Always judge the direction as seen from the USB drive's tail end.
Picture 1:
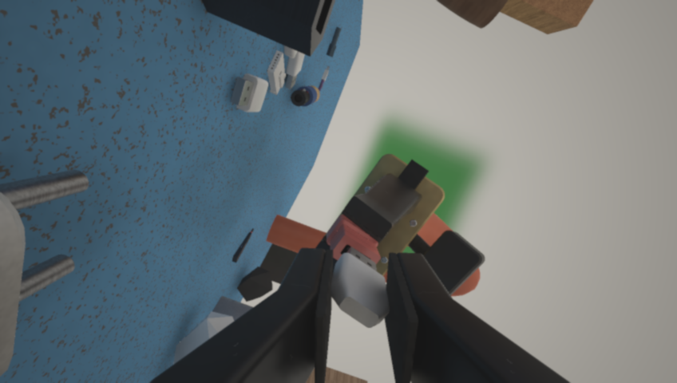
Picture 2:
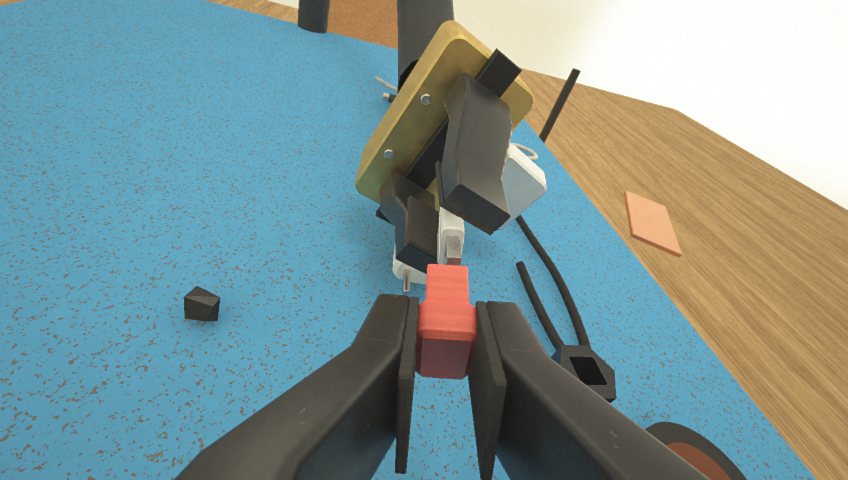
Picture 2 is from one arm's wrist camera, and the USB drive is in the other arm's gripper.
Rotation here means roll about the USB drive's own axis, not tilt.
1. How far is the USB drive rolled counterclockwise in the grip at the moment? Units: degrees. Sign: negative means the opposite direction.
-32
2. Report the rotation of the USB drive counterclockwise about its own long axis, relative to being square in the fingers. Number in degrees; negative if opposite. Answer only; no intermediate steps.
-32
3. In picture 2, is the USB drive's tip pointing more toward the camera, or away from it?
Toward
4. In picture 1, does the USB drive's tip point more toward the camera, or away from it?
Away
